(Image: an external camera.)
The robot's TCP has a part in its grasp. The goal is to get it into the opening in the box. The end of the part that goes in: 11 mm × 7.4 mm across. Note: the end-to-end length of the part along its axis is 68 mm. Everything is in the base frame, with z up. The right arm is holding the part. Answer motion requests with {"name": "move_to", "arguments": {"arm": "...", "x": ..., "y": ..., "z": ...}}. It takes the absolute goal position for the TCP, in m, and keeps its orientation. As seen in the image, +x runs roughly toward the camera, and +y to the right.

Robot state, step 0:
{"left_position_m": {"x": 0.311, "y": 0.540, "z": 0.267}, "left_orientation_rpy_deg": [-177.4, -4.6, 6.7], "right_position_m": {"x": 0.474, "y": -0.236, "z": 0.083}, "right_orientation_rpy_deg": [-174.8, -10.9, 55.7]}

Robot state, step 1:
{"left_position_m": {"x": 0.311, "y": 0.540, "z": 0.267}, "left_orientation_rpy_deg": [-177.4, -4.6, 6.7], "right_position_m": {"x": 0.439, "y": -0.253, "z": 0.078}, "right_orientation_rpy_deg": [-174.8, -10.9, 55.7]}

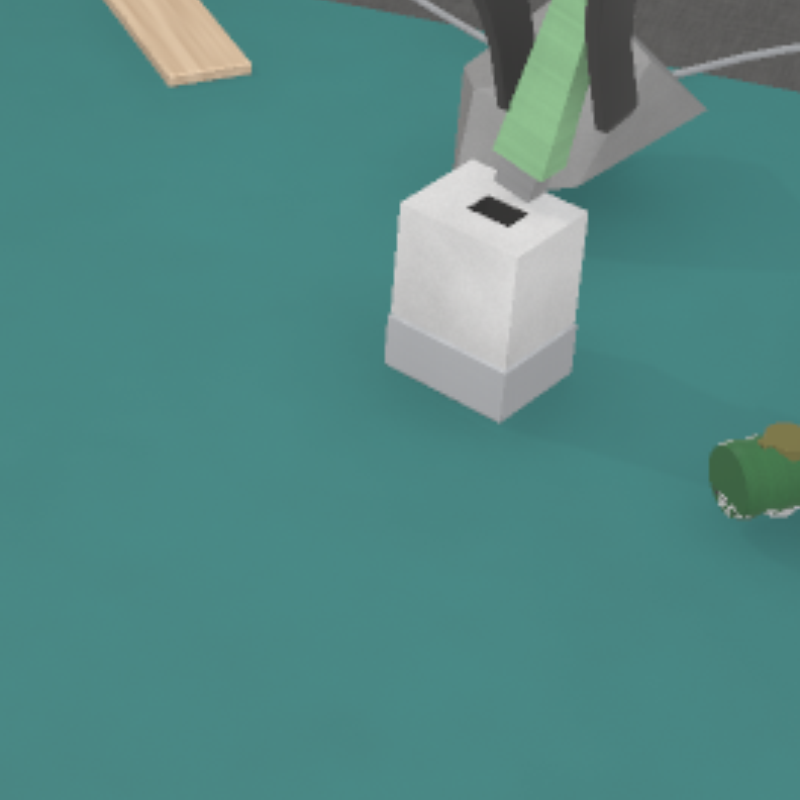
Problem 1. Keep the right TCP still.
{"name": "move_to", "arguments": {"arm": "right", "x": 0.439, "y": -0.253, "z": 0.078}}
